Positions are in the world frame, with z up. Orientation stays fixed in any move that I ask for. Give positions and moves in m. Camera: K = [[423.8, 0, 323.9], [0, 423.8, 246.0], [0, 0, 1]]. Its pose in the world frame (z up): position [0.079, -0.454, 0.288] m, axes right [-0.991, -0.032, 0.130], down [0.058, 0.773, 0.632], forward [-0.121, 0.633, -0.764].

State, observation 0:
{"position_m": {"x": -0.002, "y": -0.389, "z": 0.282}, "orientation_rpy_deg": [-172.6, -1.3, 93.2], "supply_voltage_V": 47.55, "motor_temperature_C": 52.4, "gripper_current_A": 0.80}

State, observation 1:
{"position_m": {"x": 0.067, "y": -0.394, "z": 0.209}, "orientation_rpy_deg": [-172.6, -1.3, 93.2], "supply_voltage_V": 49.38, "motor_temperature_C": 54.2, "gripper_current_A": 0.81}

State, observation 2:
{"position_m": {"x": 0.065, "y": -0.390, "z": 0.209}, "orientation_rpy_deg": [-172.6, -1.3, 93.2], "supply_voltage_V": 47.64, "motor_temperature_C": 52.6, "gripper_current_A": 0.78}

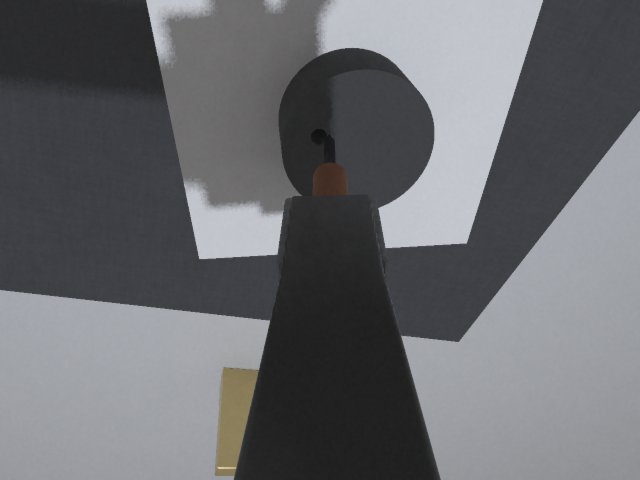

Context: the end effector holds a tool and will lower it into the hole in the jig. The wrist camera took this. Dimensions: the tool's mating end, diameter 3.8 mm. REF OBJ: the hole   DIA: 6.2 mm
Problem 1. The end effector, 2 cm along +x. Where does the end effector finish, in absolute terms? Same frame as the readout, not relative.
{"x": 0.085, "y": -0.390, "z": 0.209}
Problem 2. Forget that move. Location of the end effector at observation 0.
{"x": -0.002, "y": -0.389, "z": 0.282}
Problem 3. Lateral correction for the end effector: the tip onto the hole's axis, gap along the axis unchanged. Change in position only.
{"x": 0.003, "y": 0.002, "z": 0.000}
